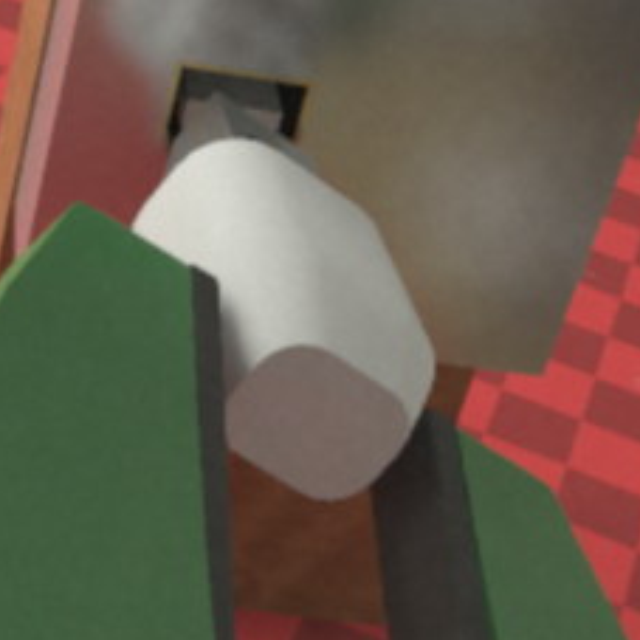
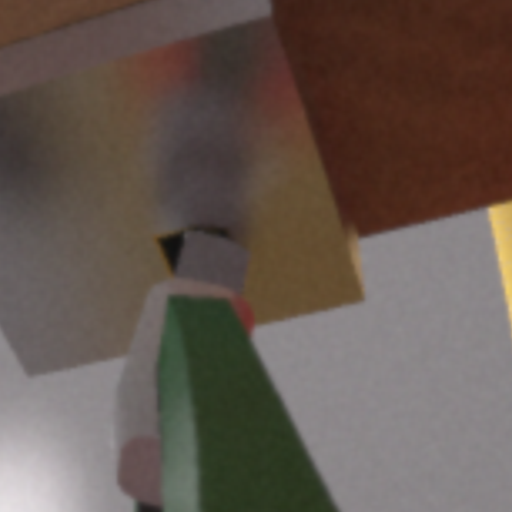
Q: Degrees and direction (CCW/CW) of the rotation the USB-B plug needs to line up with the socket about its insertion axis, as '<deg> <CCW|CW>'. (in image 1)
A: 27 CCW
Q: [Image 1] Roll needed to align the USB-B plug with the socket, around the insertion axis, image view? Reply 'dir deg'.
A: ccw 27
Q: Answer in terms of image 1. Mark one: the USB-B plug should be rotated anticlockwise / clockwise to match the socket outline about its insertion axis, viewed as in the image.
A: anticlockwise
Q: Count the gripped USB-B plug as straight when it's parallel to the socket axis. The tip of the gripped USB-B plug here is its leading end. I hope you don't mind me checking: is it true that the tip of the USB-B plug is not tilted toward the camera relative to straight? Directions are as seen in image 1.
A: Yes
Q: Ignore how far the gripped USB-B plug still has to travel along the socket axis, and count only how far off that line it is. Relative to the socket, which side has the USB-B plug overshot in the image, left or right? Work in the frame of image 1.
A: Left
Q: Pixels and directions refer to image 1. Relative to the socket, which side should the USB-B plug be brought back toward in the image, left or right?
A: Right
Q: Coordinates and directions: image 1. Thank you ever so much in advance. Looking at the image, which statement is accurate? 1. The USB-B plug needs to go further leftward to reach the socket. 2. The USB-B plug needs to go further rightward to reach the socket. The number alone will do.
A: 2
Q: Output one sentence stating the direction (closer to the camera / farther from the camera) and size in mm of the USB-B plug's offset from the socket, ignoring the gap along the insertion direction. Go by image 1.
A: The USB-B plug is 1.7 mm farther from the camera.
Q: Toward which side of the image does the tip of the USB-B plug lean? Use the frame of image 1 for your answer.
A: Left
